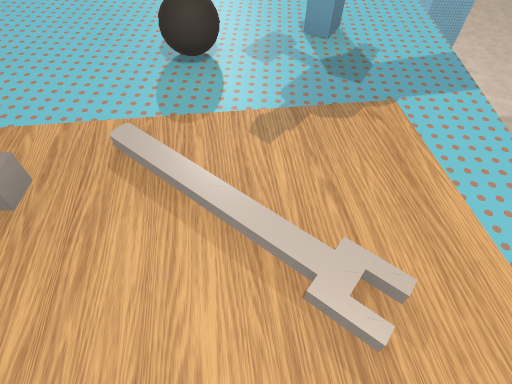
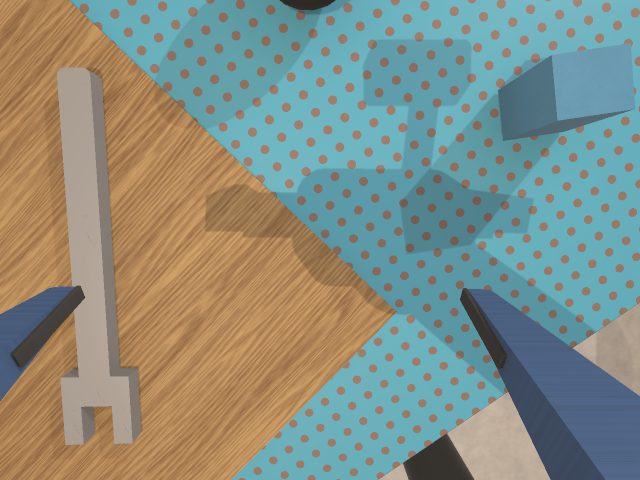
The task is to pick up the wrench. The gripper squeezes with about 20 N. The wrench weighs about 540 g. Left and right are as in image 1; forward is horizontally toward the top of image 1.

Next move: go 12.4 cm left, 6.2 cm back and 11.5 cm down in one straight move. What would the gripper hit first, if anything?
Nothing
